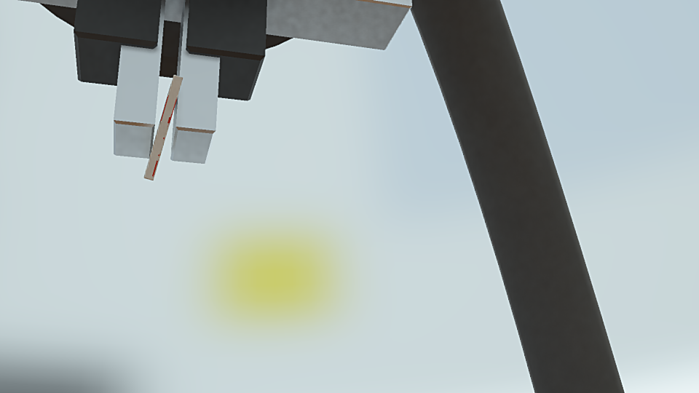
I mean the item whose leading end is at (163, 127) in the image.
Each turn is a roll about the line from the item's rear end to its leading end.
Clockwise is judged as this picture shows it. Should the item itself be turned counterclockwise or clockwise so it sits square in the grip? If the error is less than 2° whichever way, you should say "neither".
counterclockwise
